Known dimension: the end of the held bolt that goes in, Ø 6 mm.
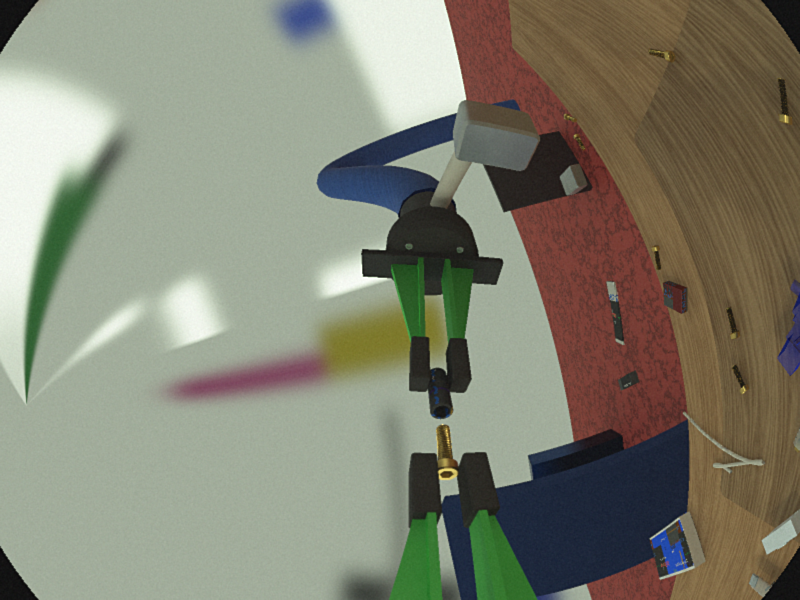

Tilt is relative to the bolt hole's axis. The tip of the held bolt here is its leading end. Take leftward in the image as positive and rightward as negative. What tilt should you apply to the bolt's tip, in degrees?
2°
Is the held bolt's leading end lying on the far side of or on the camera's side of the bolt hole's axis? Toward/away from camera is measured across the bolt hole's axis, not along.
far side
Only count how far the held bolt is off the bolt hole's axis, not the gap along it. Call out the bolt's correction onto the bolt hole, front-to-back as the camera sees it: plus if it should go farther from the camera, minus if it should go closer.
-3 mm
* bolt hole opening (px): [441, 411]
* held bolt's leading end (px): [442, 428]
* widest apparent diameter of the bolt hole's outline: 17 px
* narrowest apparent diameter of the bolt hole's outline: 12 px
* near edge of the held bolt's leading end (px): [442, 424]
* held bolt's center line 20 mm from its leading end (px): [446, 465]
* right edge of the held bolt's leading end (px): [449, 427]
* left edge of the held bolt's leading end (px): [436, 429]
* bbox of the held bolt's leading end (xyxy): [436, 423, 449, 433]
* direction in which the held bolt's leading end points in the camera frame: [0.05, -0.36, 0.93]
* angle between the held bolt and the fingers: 2°
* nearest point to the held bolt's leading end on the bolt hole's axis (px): [443, 424]
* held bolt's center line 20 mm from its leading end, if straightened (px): [447, 465]
